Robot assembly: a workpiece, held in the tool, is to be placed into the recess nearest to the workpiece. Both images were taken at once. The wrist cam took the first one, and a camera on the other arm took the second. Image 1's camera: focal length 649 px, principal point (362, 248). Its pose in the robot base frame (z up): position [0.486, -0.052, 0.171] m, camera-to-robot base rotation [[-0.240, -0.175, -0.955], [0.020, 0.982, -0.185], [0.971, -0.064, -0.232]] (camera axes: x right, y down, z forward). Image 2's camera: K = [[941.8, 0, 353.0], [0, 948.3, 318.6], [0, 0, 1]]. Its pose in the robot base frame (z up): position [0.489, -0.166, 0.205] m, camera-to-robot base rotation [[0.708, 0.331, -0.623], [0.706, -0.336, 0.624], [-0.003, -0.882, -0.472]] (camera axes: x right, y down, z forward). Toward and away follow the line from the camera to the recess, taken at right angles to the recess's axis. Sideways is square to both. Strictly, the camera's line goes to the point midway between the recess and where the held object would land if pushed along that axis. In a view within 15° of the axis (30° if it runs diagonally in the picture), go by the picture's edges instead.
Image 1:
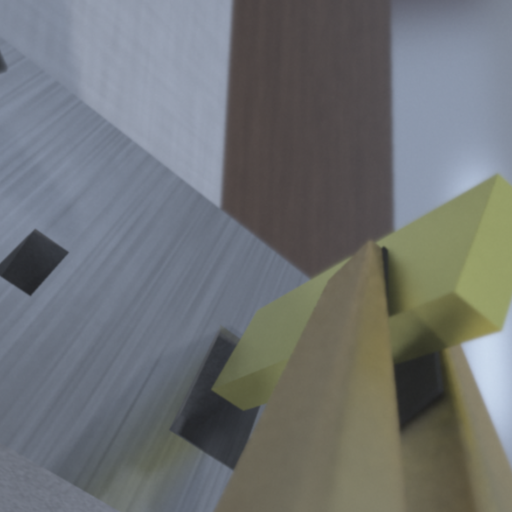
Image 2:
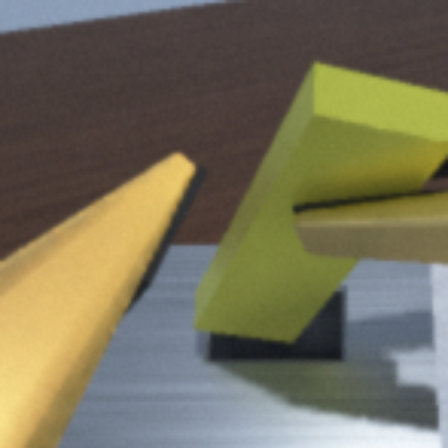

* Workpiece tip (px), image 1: (250, 358)
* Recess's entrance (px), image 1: (230, 395)
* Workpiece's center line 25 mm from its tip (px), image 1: (302, 335)
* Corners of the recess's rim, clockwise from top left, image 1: (222, 329), (275, 368), (239, 469), (175, 428)
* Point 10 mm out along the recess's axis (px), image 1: (255, 376)
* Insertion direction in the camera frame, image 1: [-0.66, 0.54, 0.52]
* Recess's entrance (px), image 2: (276, 323)
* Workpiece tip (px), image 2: (244, 317)
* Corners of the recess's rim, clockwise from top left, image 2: (211, 290), (342, 289), (343, 358), (207, 359)
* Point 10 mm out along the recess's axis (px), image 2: (273, 304)
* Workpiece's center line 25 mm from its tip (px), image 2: (277, 268)
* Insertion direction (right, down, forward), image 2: [0.00, 0.42, 0.91]
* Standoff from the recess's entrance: 7 mm
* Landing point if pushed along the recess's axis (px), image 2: (247, 329)
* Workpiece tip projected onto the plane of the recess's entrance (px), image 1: (234, 371)
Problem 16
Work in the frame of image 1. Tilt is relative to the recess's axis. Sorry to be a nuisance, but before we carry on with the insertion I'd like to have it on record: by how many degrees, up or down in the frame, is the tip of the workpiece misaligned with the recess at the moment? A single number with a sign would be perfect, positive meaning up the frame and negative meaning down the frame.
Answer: +7°
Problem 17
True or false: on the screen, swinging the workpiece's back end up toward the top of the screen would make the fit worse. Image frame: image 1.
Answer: False
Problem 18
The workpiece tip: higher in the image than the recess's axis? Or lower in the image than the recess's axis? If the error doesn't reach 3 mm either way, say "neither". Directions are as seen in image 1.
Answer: Higher
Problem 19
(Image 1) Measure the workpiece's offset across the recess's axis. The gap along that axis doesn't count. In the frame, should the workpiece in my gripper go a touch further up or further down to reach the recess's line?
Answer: down
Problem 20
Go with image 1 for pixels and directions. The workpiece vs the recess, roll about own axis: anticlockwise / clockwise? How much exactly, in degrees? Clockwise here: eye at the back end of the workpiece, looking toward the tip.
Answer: 0°
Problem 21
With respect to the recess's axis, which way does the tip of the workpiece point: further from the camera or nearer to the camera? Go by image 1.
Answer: Further
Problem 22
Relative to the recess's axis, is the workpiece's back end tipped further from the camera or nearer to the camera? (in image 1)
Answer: Nearer
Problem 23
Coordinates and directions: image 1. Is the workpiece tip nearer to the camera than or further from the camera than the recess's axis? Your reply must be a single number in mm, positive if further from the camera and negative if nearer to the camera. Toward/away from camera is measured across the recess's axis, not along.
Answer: +5
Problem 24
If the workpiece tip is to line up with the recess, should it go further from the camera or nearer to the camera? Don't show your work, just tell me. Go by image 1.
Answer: Nearer
